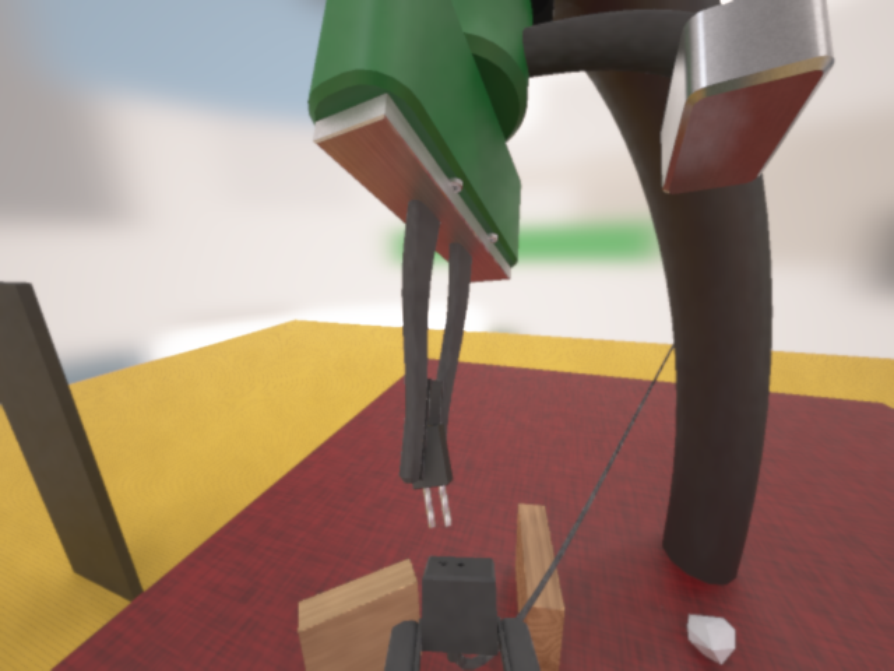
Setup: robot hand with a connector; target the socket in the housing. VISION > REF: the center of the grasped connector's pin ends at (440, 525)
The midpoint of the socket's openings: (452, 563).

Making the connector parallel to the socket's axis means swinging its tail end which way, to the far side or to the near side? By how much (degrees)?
near side, 2 degrees

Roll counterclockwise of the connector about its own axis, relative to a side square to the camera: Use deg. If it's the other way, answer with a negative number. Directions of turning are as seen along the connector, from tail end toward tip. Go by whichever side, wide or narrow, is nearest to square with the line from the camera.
-21

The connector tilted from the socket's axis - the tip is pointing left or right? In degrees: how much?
right, 10 degrees

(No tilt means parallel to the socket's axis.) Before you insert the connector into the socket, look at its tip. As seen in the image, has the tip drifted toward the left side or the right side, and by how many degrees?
The right side, 10 degrees

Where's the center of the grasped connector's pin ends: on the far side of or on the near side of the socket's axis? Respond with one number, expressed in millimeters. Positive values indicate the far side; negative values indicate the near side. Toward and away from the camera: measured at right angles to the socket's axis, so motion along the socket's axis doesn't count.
1

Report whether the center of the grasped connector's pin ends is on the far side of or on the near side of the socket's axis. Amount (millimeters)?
far side, 1 mm

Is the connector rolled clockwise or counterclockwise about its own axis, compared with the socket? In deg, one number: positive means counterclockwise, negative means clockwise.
-12

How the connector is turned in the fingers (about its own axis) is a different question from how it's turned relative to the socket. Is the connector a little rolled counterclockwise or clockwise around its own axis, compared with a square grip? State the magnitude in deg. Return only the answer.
counterclockwise, 9 degrees

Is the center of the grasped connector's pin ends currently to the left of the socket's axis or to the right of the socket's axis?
left

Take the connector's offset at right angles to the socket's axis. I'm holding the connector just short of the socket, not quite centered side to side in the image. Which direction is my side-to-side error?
Leftward.

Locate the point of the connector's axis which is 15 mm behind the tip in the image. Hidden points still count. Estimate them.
(431, 472)

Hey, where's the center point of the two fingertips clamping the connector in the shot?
(423, 476)

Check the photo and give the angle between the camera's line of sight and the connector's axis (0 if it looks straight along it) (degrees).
73 degrees

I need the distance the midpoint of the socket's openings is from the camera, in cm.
11.6 cm

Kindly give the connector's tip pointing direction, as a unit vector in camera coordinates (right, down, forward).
[0.18, 0.96, -0.22]

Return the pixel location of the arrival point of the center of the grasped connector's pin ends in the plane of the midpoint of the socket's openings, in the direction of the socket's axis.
(440, 562)
